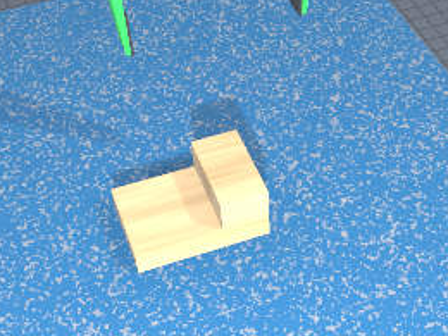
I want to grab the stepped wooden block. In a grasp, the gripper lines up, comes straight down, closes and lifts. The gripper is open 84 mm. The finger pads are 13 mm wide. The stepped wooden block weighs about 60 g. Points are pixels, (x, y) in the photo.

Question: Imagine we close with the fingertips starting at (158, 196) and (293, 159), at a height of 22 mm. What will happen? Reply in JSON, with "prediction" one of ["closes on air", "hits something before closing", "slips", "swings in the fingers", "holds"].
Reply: {"prediction": "holds"}
